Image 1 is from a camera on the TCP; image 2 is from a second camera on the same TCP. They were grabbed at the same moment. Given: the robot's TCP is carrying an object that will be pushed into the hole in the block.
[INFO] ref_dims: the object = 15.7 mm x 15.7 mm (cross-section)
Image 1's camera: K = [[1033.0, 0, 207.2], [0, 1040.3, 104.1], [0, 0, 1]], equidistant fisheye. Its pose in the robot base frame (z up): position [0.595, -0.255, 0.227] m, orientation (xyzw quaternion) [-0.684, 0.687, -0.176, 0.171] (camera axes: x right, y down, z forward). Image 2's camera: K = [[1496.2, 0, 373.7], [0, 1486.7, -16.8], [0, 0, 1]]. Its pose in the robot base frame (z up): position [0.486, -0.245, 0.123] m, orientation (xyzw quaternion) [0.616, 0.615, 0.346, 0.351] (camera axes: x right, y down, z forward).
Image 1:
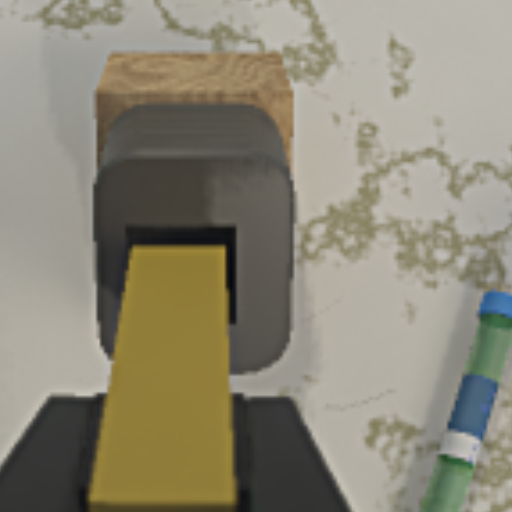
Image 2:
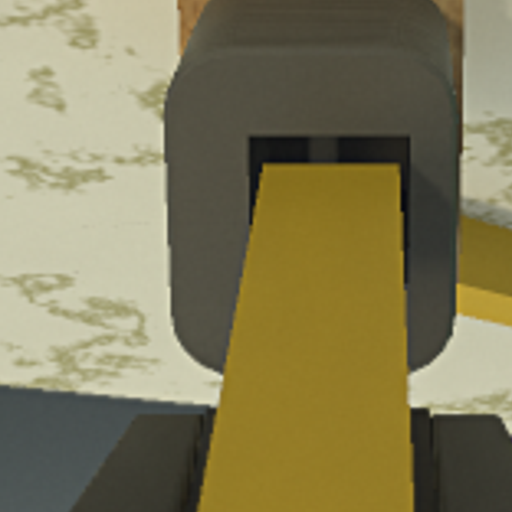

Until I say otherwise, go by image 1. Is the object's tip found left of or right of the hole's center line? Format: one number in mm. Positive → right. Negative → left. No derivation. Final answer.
-0.4
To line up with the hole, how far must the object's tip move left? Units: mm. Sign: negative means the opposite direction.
-0.4
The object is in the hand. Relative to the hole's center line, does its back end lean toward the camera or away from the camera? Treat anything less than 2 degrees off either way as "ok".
ok
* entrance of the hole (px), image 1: (181, 276)
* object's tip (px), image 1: (178, 289)
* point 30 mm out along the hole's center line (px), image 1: (178, 360)
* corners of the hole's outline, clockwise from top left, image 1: (125, 225), (236, 225), (235, 324), (128, 324)
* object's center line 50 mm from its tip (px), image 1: (169, 455)
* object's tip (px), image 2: (331, 227)
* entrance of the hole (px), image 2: (329, 210)
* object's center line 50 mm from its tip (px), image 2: (315, 475)
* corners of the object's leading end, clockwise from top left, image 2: (263, 165), (399, 165), (398, 288), (265, 288)
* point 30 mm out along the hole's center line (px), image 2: (318, 331)
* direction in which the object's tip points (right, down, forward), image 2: [0.00, -0.26, 0.96]
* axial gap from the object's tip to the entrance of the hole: 5.1 mm
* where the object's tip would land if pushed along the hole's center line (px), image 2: (333, 209)
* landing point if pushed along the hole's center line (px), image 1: (179, 276)
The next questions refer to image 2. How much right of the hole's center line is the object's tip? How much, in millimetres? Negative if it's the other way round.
0.4
